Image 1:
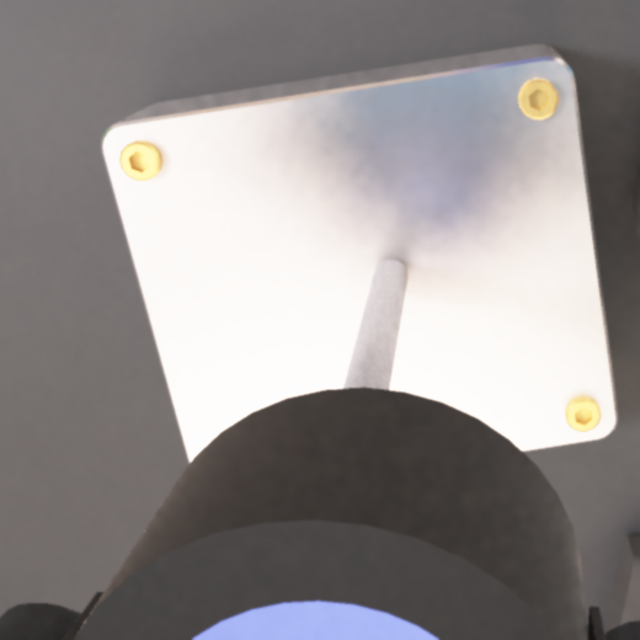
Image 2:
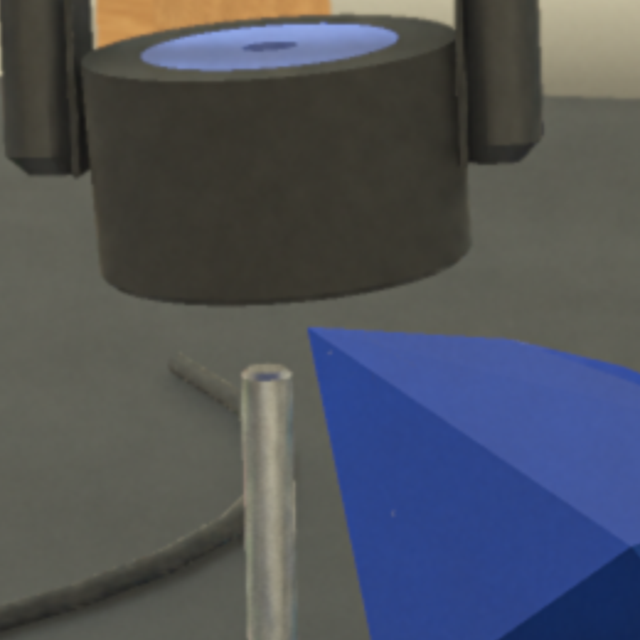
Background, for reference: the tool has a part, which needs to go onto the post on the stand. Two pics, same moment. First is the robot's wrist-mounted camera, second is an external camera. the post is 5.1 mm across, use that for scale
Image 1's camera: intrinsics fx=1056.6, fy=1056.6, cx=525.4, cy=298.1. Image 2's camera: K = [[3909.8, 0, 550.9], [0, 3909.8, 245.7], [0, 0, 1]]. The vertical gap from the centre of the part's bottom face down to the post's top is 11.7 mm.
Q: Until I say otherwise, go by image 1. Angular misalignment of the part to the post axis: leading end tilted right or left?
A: Right
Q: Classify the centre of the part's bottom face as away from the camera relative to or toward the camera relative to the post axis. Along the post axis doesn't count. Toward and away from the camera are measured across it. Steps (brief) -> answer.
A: Image 1: leading end at (369, 579), post at (349, 465)
Image 2: leading end at (287, 263), post at (266, 368)
Let g be the gap along the axis, d the offset away from image 1's camera, and s the offset to the right in image 1
s ≈ 3.5 mm
In image 1 it looks 9.0 mm out along the axis: 0.47 g + 0.88 d - 0.03 s = 9.0
In image 2 it looks 10.1 mm out along the axis: 0.97 g - 0.24 d - 0.07 s = 10.1
Solving: g = 11.7 mm, d = 4.1 mm
Answer: Away
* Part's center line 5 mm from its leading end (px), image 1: (361, 614)
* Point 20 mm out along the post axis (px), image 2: (261, 169)
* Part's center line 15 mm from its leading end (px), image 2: (274, 110)
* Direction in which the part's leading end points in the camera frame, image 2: [0.06, 0.97, 0.22]
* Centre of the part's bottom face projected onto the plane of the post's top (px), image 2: (290, 380)
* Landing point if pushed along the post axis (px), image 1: (380, 509)
